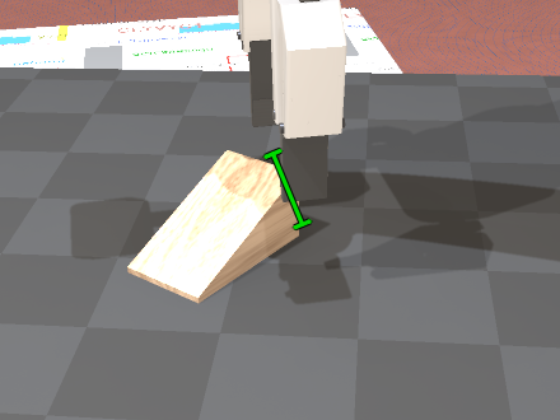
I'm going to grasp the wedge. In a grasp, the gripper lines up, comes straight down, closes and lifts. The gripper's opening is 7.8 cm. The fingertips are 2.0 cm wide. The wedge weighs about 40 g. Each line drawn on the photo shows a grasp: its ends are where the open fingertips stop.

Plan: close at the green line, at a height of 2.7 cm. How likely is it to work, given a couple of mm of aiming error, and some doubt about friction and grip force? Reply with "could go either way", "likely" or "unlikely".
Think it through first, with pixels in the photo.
Open fingertips: (272, 153) and (302, 224)
Way in: clear.
The fingers overlap it by 0.9 cm from their tips.
They meet a corner or a slope.
That's too steep for friction to hold.
Answer: unlikely
